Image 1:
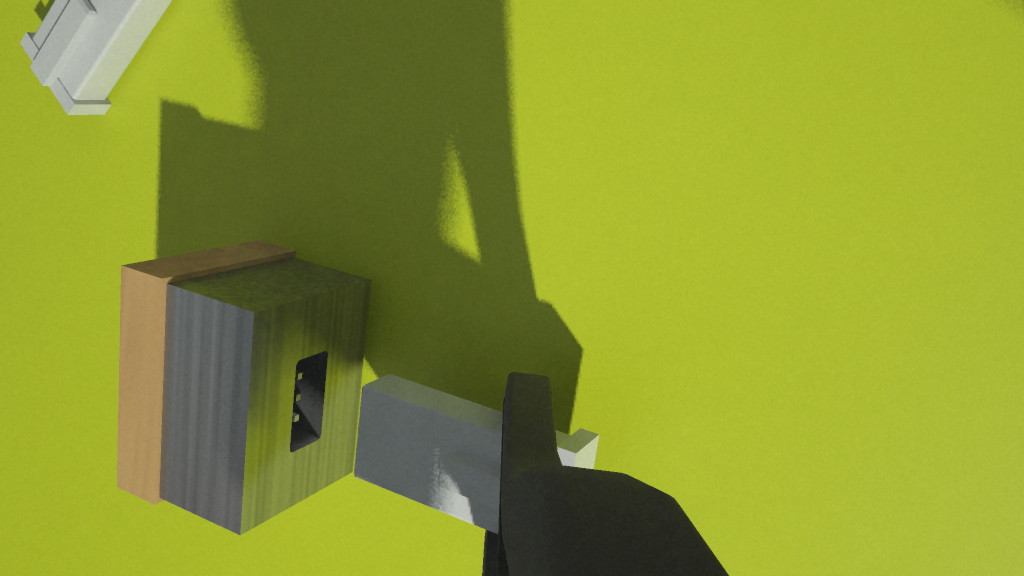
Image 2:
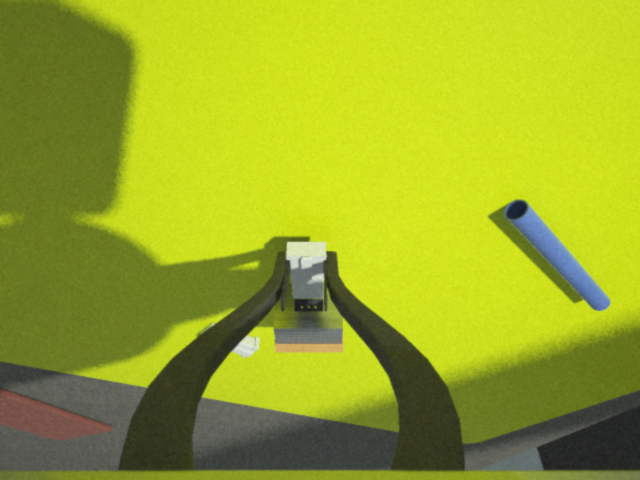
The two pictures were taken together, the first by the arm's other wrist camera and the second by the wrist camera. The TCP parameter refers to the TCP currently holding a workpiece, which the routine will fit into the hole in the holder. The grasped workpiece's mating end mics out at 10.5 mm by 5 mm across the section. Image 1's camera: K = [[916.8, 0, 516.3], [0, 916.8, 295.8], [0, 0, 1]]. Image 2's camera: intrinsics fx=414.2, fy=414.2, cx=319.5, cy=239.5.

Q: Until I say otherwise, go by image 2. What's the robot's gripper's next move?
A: It's lined up and straight, so slide it straight in.
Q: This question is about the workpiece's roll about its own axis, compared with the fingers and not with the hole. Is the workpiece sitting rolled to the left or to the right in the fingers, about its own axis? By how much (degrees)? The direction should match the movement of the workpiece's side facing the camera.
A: 0°
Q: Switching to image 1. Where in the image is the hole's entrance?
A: (309, 401)
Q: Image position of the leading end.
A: (370, 424)
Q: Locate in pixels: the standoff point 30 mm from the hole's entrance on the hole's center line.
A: (554, 492)
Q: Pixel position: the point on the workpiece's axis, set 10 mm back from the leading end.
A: (451, 454)
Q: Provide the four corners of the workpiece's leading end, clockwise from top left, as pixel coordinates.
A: (360, 384), (389, 372), (379, 461), (351, 477)
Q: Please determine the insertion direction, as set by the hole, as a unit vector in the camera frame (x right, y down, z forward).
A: [-0.88, -0.24, 0.41]
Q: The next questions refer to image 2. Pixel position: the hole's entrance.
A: (308, 305)
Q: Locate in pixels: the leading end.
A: (308, 292)
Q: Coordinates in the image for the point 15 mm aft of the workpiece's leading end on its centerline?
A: (307, 267)
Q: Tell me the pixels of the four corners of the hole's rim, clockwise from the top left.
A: (294, 299), (323, 299), (323, 311), (293, 311)
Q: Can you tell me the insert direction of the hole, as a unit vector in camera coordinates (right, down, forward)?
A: [0.00, 0.65, 0.76]
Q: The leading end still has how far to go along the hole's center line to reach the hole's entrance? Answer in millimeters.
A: 8.3 mm
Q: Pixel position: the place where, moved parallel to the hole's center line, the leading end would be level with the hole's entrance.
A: (308, 305)
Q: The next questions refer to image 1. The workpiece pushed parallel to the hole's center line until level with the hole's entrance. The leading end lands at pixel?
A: (309, 401)
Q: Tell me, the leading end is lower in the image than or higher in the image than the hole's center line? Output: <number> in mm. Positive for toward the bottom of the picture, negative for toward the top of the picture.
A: 0.0
